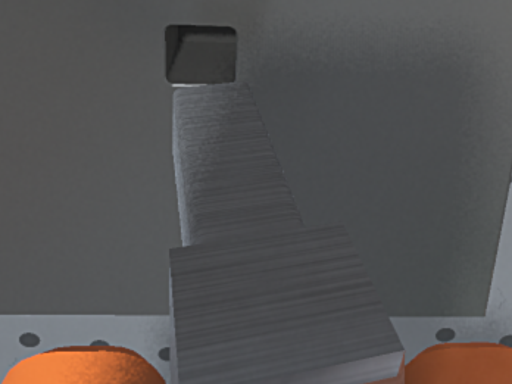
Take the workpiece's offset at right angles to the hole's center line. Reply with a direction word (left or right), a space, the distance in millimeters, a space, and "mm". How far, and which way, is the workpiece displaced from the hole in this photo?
right 4 mm

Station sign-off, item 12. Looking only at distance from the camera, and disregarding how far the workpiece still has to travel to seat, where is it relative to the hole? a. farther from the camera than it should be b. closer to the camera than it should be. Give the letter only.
a

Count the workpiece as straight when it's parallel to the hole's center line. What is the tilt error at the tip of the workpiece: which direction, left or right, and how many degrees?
Left, 10°

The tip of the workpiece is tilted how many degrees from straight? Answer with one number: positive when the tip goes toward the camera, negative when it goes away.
-18°
